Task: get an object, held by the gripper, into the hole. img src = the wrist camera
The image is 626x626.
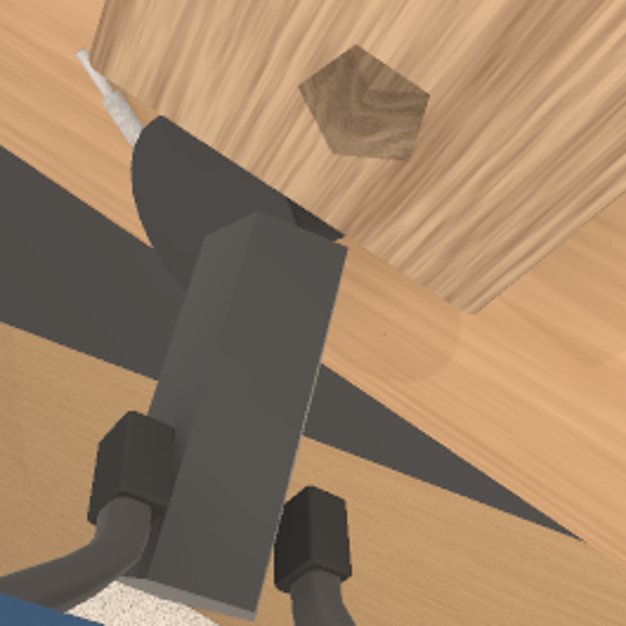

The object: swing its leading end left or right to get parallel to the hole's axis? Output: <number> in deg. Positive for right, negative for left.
12
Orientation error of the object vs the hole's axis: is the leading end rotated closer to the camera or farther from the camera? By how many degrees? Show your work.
If it were straight, the object would be seen about 50° from end-on
It's seen about 63° from end-on
Its tail end leans 63 - 50 = 13° farther from the camera, so its leading end points closer to the camera
Answer: 13 degrees closer
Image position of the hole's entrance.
(364, 109)
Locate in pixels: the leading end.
(281, 254)
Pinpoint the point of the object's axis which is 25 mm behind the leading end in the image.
(243, 384)
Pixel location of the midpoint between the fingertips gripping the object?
(227, 472)
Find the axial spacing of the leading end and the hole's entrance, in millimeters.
43.5
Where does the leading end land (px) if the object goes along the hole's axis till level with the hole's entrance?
(363, 110)
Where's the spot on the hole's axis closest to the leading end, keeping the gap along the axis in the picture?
(281, 253)
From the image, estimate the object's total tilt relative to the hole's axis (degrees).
17
